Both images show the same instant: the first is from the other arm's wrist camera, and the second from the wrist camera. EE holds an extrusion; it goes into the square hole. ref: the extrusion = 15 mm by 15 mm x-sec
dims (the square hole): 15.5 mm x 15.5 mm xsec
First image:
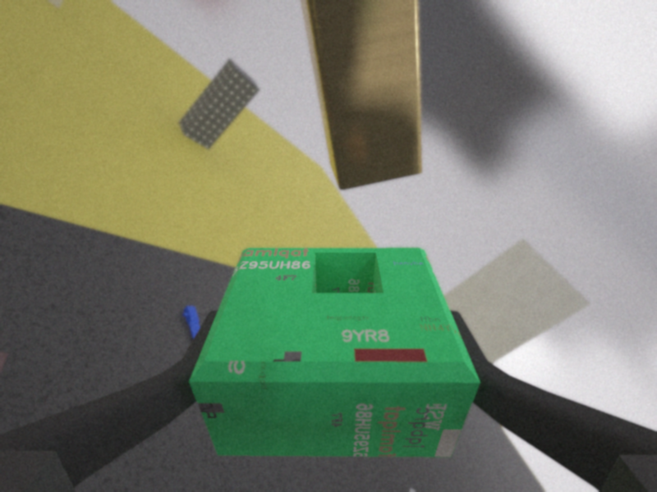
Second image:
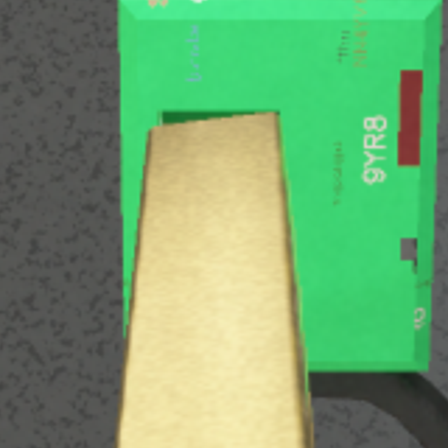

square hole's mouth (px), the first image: [346, 271]
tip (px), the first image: [372, 167]
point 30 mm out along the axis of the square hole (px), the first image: [349, 142]
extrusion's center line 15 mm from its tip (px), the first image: [362, 83]
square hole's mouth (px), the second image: [218, 171]
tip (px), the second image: [221, 181]
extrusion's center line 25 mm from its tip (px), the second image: [221, 278]
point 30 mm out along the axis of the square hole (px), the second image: [218, 231]
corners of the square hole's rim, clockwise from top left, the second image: [157, 111], [280, 111], [279, 230], [158, 230]
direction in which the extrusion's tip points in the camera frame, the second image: [0.00, -0.44, 0.90]
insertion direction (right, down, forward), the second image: [0.00, -0.28, 0.96]
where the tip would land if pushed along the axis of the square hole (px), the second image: [221, 136]
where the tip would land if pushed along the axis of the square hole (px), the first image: [365, 272]
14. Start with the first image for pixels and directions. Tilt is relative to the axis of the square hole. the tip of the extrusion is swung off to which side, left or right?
right
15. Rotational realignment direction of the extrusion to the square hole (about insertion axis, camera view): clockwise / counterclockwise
clockwise
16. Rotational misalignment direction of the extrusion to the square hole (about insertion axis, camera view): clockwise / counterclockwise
counterclockwise
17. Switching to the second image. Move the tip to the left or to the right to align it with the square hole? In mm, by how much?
0 mm
